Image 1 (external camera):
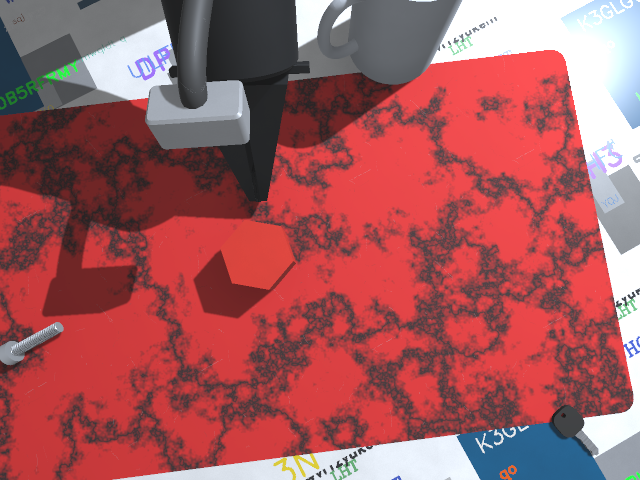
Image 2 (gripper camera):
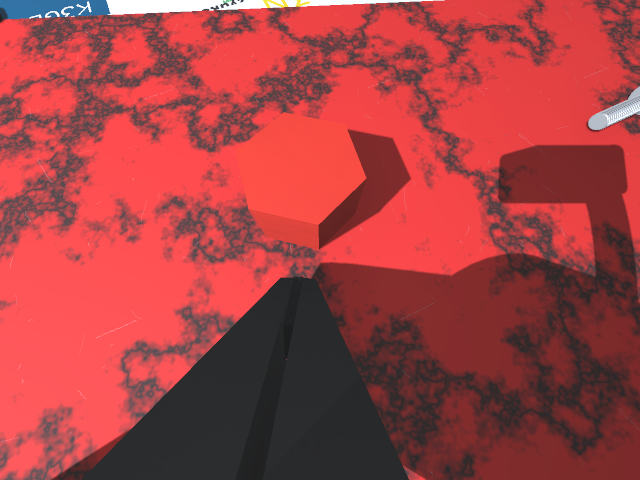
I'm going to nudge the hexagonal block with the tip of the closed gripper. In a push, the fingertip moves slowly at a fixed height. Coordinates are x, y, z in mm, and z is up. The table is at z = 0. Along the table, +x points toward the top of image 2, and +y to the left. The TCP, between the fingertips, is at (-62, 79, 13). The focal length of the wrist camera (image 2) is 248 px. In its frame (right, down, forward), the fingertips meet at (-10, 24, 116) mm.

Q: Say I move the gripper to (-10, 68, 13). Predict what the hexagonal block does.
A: It slides, and turns counterclockwise by about 30° (seen from above).

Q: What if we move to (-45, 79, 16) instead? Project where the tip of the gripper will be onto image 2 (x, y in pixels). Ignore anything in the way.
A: (299, 255)

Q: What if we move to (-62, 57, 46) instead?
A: (354, 281)

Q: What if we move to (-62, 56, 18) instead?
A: (348, 290)
